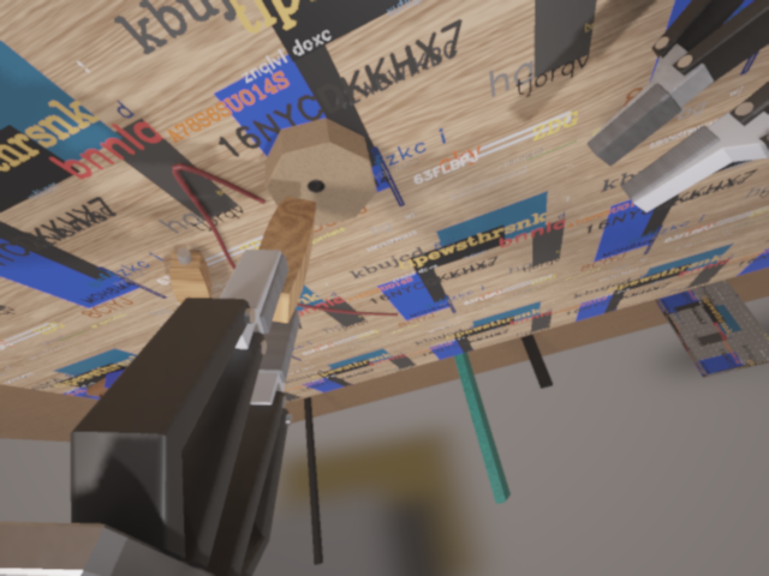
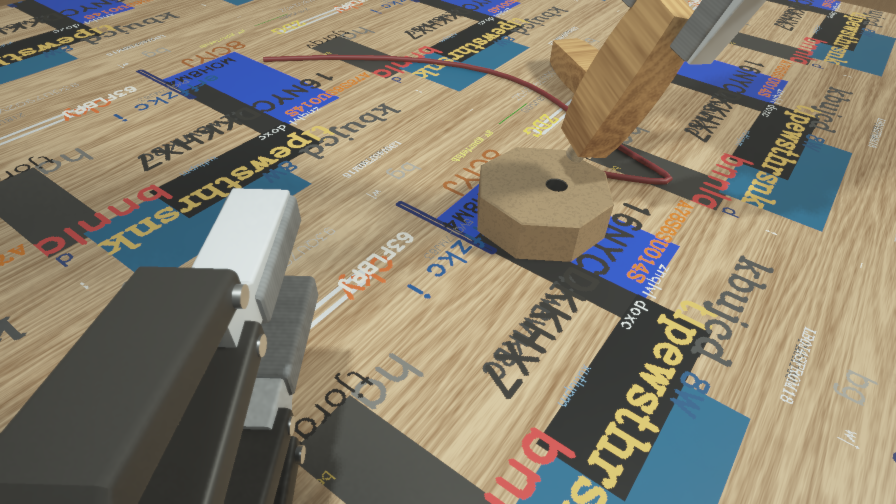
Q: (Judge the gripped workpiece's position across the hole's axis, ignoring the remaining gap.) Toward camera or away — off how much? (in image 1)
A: 1.7 mm away from the camera.
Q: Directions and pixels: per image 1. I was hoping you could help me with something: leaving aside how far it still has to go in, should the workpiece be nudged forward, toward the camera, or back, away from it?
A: forward
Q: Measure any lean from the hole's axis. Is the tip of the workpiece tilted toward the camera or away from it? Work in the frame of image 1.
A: away
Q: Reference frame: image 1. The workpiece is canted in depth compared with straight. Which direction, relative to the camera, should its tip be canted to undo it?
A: Toward the camera
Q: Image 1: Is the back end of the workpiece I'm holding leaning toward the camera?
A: Yes.
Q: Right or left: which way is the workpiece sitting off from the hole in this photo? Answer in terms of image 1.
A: left
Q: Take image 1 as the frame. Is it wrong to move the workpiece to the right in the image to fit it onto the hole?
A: No
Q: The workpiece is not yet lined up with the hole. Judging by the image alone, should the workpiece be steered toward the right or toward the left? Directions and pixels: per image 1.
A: Toward the right
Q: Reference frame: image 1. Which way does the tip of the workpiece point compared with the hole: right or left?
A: Right
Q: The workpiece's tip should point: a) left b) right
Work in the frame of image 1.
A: a
